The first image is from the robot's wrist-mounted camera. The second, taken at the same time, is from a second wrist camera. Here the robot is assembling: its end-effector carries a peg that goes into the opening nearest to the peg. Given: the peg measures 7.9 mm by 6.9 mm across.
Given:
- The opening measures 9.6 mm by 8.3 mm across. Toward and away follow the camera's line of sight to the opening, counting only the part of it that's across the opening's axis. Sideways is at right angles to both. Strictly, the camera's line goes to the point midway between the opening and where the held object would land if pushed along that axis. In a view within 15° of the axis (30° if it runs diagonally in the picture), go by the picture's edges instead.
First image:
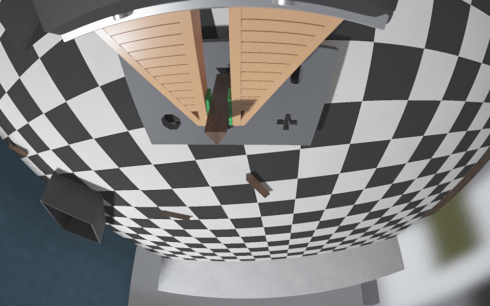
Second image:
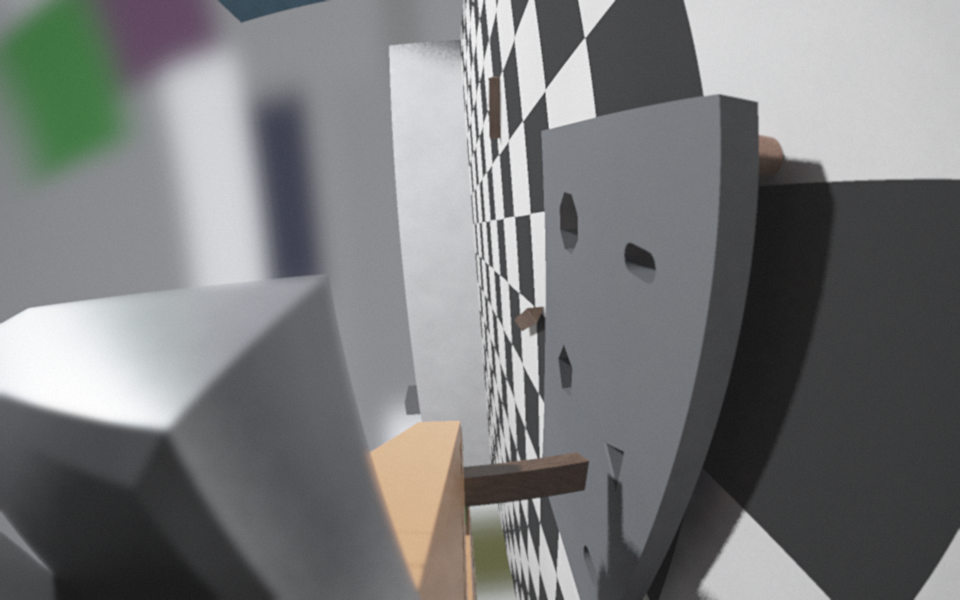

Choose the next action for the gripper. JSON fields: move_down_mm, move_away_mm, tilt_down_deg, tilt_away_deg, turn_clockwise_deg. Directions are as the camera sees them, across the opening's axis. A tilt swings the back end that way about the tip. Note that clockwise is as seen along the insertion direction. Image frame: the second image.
{"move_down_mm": 0.0, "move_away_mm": 0.0, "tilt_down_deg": 0, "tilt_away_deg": 0, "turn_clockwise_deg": 0}
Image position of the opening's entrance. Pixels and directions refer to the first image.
(225, 72)
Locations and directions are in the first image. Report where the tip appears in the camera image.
(224, 77)
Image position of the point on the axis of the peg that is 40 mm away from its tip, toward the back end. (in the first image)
(216, 130)
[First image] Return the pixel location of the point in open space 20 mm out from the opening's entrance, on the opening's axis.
(222, 91)
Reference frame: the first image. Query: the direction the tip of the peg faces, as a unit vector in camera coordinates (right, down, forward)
[0.00, -0.76, 0.65]
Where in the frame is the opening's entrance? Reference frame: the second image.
(614, 461)
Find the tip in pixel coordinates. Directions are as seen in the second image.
(583, 467)
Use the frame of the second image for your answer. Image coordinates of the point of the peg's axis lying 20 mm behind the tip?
(475, 482)
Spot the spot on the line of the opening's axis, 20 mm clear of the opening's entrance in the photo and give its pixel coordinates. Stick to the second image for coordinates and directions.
(509, 479)
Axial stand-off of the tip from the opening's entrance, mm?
6.2 mm
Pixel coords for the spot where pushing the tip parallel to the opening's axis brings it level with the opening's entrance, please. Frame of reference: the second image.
(614, 461)
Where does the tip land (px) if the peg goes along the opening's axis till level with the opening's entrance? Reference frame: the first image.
(225, 72)
